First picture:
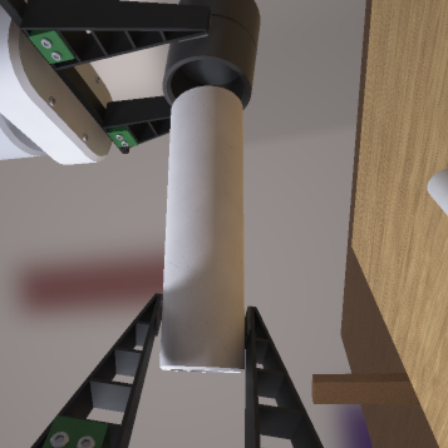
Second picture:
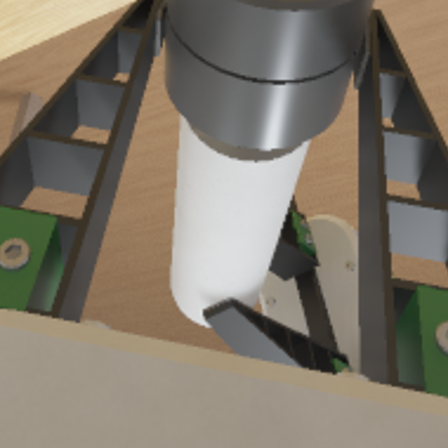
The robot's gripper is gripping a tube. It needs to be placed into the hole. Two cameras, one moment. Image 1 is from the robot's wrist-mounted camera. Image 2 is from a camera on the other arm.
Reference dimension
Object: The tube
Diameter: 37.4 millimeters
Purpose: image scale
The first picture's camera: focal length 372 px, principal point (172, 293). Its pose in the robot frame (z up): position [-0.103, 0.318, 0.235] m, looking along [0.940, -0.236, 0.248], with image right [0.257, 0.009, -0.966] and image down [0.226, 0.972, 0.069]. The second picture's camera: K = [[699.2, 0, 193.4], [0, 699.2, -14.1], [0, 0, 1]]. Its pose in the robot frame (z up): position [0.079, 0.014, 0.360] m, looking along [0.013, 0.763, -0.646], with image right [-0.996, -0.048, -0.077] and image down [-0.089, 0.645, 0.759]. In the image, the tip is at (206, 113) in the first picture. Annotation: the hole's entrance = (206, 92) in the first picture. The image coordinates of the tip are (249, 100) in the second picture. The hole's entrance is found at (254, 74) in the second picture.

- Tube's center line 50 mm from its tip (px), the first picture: (205, 200)
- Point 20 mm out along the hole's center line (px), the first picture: (201, 125)
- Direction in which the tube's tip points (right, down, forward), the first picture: [0.04, -0.97, 0.23]
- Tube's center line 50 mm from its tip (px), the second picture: (233, 186)
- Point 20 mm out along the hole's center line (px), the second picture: (246, 123)
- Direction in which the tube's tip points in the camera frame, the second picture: [0.05, -0.68, -0.73]
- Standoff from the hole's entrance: 12.8 mm
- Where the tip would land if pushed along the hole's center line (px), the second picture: (255, 68)
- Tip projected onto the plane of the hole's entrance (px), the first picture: (209, 92)
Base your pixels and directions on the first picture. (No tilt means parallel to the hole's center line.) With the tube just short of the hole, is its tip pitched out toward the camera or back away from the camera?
Back away from the camera
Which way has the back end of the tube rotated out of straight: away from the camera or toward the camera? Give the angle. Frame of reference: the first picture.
Toward the camera, 2°
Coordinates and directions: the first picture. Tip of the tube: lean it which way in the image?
Right
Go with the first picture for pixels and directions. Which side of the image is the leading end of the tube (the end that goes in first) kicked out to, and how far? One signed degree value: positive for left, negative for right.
6°
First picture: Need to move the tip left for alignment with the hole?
Yes
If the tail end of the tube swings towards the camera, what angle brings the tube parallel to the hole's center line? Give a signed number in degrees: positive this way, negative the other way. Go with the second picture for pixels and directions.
7
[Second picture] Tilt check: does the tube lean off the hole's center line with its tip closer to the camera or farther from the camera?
Closer
